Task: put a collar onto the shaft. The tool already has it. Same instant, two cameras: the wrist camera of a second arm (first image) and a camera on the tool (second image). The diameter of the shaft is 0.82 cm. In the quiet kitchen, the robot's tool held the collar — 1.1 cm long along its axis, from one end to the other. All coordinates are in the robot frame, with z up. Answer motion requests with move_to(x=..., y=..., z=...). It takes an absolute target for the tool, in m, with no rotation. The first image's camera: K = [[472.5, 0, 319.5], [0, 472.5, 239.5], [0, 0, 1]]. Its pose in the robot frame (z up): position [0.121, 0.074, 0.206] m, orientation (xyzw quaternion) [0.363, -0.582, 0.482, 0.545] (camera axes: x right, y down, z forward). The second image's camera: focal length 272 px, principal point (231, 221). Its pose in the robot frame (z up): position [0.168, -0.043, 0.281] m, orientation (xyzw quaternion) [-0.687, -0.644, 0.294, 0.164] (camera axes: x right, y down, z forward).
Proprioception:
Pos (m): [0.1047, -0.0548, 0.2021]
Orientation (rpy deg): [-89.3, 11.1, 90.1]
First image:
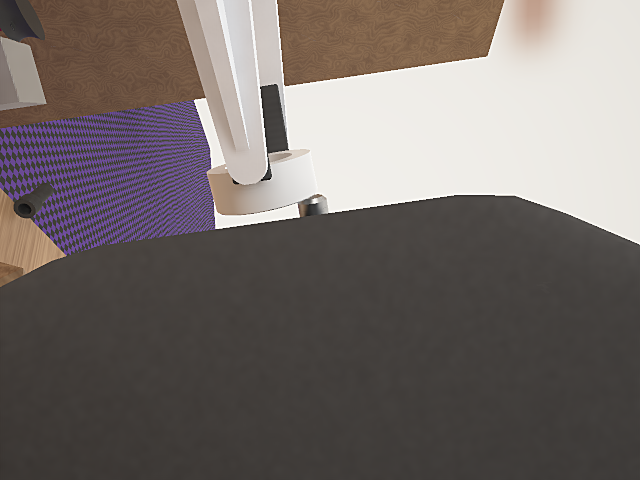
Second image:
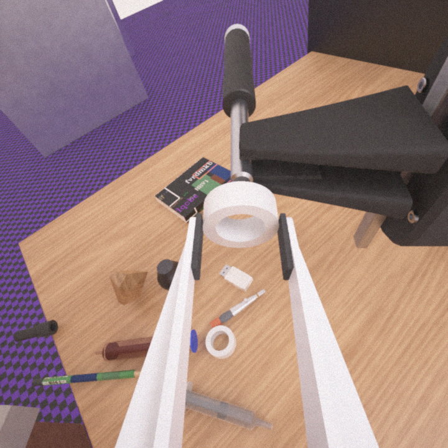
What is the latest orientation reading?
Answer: [-89.3, 11.1, 90.1]
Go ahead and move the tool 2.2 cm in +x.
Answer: move_to(x=0.1267, y=-0.0548, z=0.2021)
